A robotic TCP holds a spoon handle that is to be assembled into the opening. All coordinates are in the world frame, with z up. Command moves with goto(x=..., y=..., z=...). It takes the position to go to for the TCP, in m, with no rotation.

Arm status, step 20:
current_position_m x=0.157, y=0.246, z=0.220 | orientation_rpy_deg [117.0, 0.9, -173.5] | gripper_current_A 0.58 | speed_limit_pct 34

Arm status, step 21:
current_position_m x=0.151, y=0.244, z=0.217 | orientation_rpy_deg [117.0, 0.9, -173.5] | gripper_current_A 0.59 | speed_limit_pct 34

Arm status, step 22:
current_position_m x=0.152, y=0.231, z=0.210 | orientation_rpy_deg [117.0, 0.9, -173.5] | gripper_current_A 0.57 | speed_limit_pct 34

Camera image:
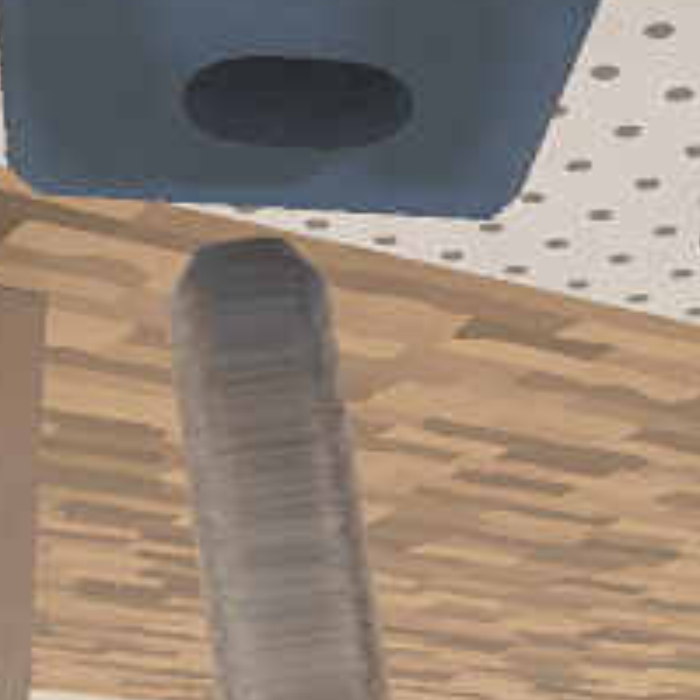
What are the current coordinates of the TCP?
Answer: x=0.152, y=0.231, z=0.210
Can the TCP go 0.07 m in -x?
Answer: goto(x=0.082, y=0.231, z=0.210)
